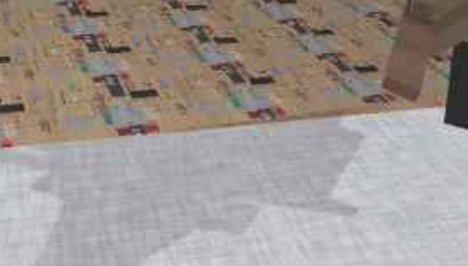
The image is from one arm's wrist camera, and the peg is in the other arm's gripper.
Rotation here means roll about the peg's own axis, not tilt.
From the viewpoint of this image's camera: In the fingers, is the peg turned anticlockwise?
no
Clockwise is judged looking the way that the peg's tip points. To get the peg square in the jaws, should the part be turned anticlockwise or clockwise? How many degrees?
clockwise, 19°
